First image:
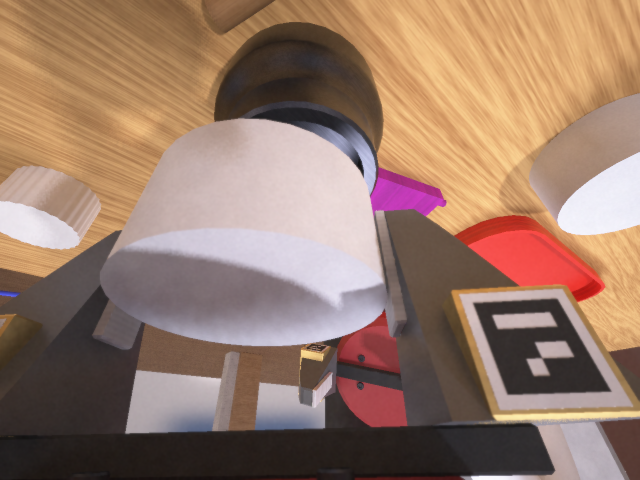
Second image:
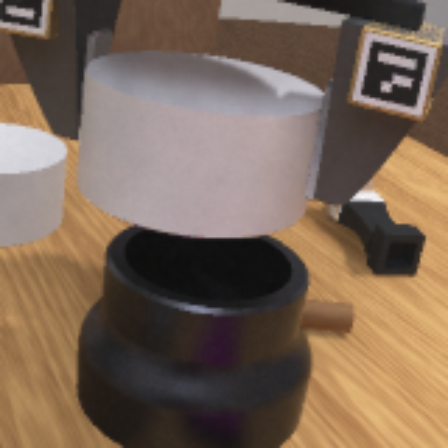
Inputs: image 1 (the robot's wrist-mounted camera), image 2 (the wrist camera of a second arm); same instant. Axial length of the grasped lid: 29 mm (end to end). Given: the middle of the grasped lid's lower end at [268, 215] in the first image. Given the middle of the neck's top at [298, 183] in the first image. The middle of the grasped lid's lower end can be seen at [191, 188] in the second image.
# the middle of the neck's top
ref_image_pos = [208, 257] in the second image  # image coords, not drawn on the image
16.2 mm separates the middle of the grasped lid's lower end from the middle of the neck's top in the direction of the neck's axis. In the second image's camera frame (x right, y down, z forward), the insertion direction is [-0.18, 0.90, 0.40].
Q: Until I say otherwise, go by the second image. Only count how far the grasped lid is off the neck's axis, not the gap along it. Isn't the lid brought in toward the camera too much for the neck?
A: No

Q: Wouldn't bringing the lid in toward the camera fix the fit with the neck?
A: Yes

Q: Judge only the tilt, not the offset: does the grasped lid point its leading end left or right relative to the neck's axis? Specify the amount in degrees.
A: 0°
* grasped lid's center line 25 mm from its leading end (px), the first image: [257, 294]
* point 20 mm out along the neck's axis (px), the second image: [219, 185]
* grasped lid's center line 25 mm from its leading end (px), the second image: [205, 93]
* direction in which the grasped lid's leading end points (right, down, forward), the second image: [-0.18, 0.90, 0.40]
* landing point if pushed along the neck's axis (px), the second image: [184, 245]
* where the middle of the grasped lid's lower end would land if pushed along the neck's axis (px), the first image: [272, 177]
